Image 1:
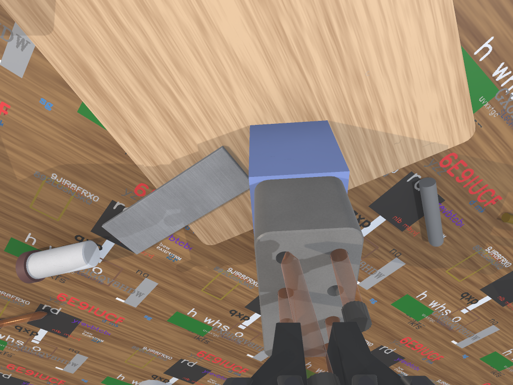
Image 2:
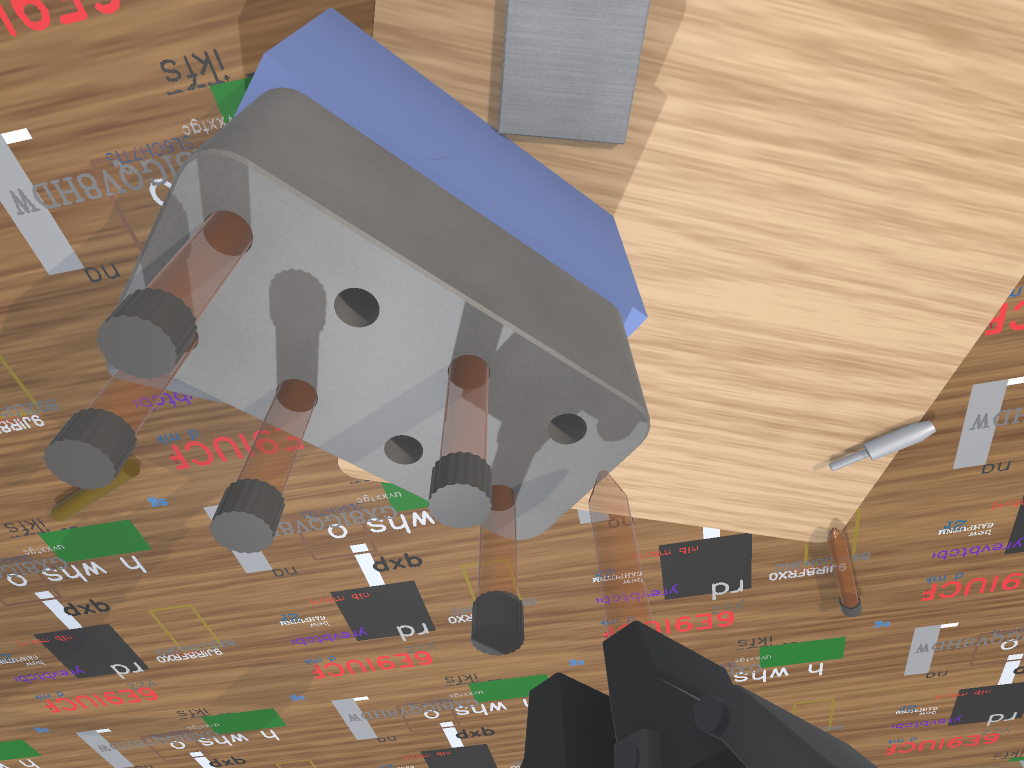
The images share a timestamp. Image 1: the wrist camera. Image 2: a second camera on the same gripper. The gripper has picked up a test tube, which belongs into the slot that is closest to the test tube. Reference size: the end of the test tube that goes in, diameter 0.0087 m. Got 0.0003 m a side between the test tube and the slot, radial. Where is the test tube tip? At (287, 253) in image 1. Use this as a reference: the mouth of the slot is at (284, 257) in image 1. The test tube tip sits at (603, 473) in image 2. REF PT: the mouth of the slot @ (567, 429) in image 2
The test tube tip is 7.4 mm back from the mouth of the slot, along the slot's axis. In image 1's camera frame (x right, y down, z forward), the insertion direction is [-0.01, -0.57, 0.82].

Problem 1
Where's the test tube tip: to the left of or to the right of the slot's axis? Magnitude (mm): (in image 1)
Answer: Right, 1.6 mm
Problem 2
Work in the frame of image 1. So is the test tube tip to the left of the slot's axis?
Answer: No
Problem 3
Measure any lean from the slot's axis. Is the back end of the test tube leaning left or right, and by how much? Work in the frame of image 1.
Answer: Right, 5.5°
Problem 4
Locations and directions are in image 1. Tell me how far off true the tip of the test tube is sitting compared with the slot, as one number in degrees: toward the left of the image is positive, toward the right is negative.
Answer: 5.5°
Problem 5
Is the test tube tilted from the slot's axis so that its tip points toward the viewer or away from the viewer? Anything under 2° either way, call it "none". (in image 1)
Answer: Away
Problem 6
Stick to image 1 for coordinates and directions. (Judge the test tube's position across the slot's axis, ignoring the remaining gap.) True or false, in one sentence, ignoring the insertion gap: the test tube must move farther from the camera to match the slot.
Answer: True, it must move farther from the camera.
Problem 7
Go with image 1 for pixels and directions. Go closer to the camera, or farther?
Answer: Farther.
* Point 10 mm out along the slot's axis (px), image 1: (286, 272)
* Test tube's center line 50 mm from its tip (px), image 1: (311, 344)
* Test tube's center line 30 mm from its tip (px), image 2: (623, 591)
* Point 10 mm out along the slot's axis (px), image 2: (570, 458)
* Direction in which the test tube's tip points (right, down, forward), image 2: [-0.04, -0.69, 0.73]
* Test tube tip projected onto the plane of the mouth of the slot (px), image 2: (599, 451)
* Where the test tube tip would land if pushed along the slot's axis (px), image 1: (286, 242)
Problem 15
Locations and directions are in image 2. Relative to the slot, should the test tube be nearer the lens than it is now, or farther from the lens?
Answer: Nearer
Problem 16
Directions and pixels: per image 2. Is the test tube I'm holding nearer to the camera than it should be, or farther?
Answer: It's farther than it should be.
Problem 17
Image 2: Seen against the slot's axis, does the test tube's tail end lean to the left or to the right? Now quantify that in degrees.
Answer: Right, 0.3°
